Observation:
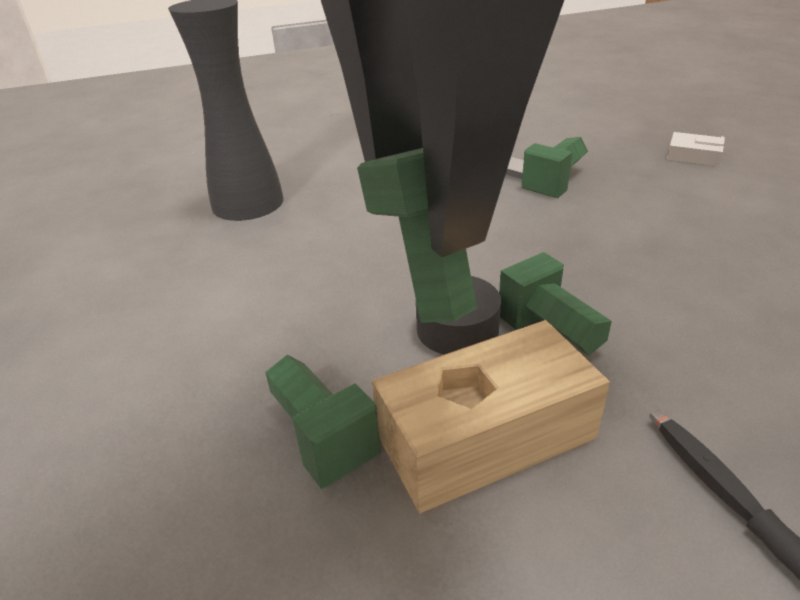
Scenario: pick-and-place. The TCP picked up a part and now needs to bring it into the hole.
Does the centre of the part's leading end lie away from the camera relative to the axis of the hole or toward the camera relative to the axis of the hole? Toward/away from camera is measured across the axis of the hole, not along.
Toward
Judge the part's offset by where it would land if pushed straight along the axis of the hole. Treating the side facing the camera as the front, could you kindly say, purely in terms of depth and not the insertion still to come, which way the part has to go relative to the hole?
Toward the back
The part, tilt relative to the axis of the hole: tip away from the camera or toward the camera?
Toward
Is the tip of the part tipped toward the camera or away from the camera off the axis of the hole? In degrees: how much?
20° toward
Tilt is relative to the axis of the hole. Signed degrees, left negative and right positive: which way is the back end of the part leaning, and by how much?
-11°
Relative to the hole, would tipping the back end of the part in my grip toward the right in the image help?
Yes
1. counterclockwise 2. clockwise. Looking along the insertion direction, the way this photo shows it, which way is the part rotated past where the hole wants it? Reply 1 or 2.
1
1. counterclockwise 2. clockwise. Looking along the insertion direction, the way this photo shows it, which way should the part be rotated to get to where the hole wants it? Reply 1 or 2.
2
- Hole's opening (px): [465, 384]
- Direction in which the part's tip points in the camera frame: [0.21, 0.94, 0.28]
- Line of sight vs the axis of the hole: 45°
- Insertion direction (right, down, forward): [0.05, 0.80, 0.60]
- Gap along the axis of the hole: 29.7 mm
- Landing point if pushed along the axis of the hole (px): [446, 394]
